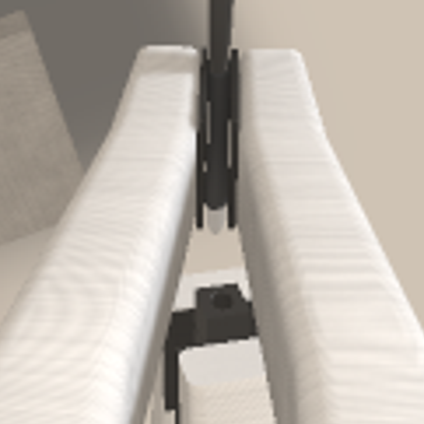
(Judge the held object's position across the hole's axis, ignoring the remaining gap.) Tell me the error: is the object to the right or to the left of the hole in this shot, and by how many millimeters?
To the left, 1.0 millimeters
